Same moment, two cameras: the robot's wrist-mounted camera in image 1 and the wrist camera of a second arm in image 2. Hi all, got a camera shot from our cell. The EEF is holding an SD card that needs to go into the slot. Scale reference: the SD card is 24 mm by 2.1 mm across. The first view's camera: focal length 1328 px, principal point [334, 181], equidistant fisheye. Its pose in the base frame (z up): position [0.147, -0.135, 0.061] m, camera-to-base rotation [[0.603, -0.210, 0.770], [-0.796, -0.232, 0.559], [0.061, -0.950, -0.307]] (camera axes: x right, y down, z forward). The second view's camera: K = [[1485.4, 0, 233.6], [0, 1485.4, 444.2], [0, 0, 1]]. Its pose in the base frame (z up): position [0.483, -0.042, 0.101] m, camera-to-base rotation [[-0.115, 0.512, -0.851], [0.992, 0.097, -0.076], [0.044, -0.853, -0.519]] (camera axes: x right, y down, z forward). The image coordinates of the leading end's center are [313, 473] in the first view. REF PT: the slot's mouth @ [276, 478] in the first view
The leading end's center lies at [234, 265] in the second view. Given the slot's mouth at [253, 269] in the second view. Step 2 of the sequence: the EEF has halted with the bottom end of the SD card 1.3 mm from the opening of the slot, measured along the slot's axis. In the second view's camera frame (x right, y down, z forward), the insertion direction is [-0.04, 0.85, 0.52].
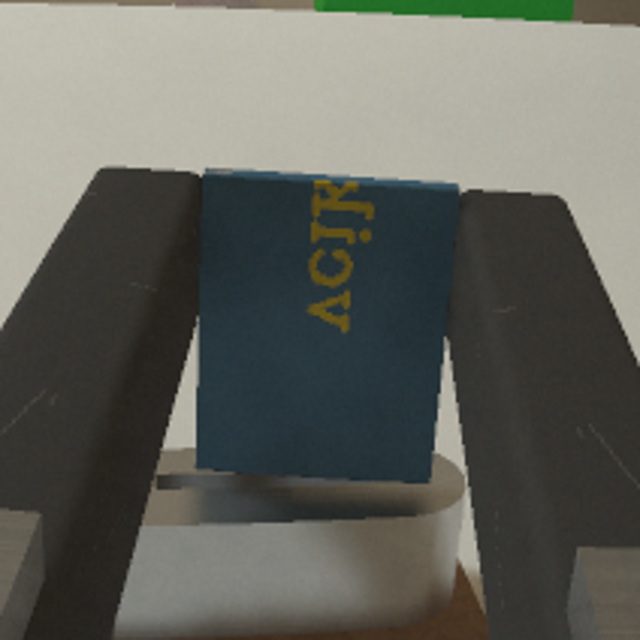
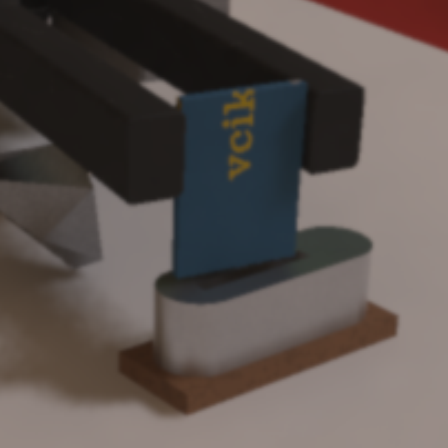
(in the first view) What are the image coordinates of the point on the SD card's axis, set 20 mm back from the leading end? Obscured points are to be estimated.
[324, 295]
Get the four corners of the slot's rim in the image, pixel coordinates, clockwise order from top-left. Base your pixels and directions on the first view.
[154, 474], [390, 467], [397, 481], [156, 489]
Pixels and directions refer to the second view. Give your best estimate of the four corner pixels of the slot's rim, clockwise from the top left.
[194, 284], [299, 250], [310, 256], [205, 290]
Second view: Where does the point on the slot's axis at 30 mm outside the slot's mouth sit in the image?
[263, 106]
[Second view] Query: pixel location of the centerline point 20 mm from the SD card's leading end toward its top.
[239, 157]
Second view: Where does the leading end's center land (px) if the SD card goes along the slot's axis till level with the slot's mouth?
[233, 272]
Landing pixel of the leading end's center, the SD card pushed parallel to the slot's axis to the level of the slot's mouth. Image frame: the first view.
[312, 484]
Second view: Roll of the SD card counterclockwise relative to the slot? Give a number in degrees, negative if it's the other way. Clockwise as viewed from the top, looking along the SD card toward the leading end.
-11
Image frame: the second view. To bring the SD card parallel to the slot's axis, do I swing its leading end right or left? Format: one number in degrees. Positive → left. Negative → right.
0
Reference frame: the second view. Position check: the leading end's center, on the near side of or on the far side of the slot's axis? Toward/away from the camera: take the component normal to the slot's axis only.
Near side
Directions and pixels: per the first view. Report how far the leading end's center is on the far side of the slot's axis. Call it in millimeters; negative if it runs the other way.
-1
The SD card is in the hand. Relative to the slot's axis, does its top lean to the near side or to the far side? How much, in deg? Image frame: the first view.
0 degrees
